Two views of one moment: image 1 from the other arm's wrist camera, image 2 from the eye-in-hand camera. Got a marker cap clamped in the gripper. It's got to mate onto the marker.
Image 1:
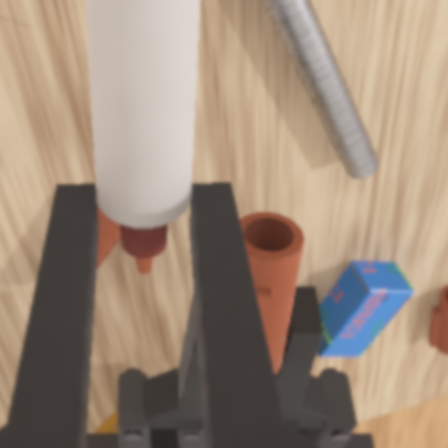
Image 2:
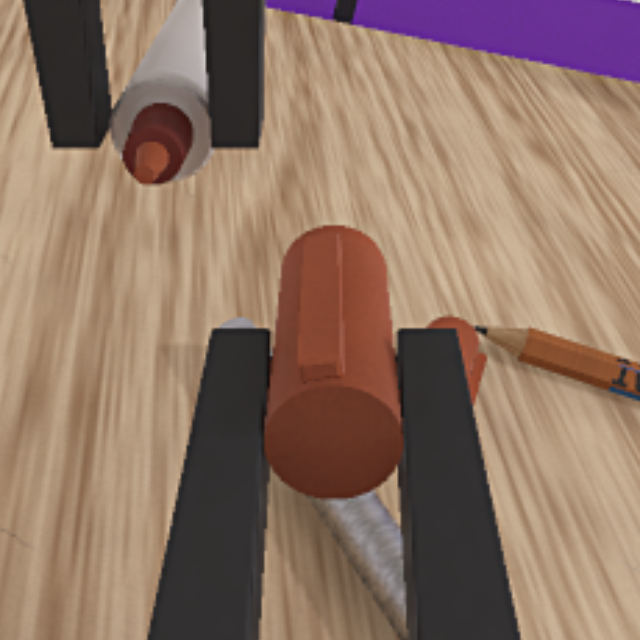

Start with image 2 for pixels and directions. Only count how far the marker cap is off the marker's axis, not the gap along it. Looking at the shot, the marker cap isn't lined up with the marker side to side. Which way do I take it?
Left
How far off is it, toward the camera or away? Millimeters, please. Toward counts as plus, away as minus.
-6.4 mm
